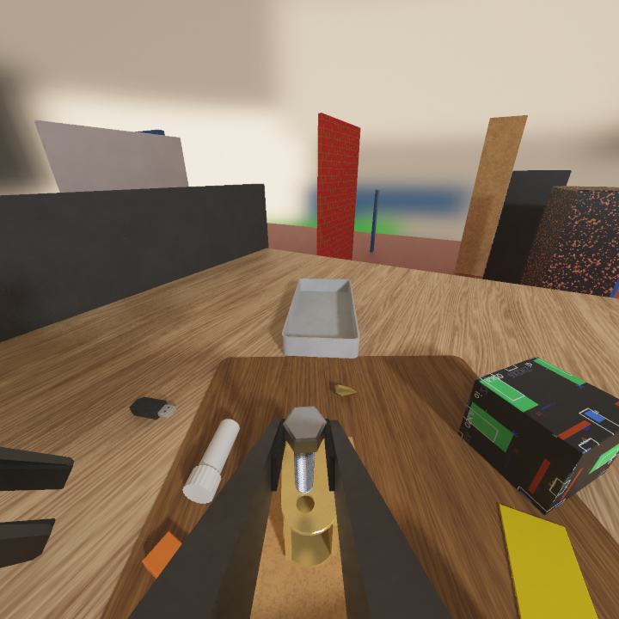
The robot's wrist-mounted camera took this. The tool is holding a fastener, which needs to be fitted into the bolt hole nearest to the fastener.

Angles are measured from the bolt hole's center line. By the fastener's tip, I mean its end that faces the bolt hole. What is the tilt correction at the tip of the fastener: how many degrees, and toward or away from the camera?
10° toward the camera

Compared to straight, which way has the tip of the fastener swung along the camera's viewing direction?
Away from the camera

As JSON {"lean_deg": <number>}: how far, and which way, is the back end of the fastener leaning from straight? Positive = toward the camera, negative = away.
{"lean_deg": 10}
